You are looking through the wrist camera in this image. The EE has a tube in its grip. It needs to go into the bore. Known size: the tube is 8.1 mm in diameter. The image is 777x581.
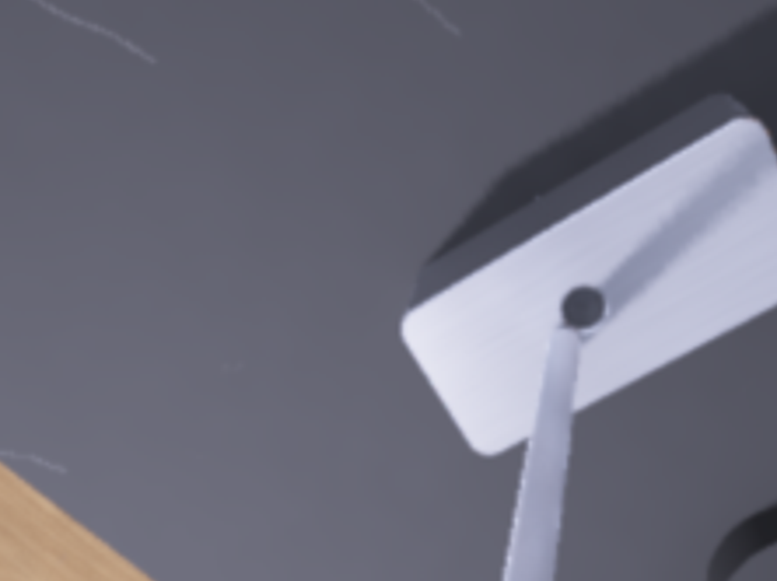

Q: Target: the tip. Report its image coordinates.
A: [563, 345]
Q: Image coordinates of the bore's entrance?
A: [584, 309]
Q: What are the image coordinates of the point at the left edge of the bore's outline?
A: [562, 312]
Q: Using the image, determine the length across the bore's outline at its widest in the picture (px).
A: 44
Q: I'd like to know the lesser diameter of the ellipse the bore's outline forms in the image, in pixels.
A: 43
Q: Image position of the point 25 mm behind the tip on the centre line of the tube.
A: [557, 388]
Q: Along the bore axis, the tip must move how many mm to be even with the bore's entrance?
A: Hard to tell at this size: probably 0 to 18 mm. A closer look would help.
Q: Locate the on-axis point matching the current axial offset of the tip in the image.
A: [584, 312]
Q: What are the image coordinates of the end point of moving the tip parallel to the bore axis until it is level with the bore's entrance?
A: [563, 341]
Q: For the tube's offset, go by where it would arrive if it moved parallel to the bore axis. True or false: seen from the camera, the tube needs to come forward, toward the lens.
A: True
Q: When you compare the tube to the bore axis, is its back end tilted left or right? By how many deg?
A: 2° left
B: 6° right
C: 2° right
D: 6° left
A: D
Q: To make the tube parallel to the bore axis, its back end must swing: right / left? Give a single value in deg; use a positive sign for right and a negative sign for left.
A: 6
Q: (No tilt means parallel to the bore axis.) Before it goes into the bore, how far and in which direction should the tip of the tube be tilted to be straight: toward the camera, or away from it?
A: 3° away from the camera
